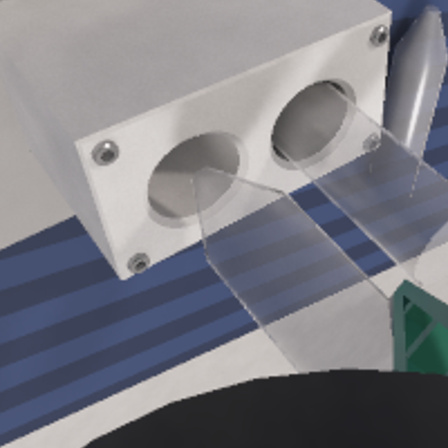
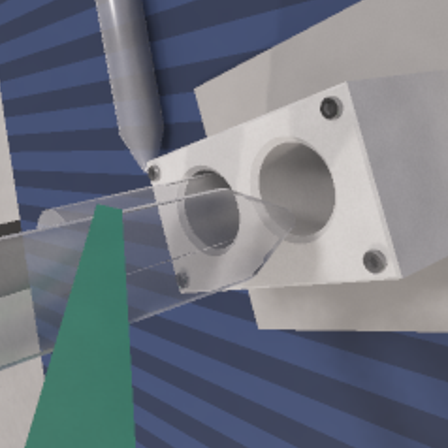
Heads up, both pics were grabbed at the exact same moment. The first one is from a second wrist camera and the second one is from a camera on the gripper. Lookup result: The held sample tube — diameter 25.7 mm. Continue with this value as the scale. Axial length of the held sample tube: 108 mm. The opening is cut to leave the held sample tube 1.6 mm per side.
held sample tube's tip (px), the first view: x=202, y=176
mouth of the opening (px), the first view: x=198, y=181
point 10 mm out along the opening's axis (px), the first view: x=217, y=202
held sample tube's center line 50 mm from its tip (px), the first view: x=315, y=303
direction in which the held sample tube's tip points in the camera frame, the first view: [-0.63, -0.59, 0.50]
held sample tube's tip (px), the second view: x=286, y=218
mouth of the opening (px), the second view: x=290, y=190
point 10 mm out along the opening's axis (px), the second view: x=267, y=196
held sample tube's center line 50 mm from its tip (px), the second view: x=148, y=258
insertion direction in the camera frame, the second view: [0.79, -0.17, 0.59]
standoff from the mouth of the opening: 6 mm
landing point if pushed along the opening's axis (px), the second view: x=300, y=214
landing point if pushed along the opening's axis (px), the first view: x=190, y=163
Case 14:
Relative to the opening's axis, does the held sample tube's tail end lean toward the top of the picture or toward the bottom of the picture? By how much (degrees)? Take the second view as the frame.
up, 1.1°
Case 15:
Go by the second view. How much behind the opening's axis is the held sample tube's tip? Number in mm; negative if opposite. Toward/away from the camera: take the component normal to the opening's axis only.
-1
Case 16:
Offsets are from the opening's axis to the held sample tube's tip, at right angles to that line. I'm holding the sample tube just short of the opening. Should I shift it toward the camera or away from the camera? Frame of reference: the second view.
I should shift it away from the camera.
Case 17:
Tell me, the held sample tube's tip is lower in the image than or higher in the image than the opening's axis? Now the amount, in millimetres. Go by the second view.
lower, 8 mm
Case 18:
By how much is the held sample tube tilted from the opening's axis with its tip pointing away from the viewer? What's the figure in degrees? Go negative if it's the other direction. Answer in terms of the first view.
-1.1
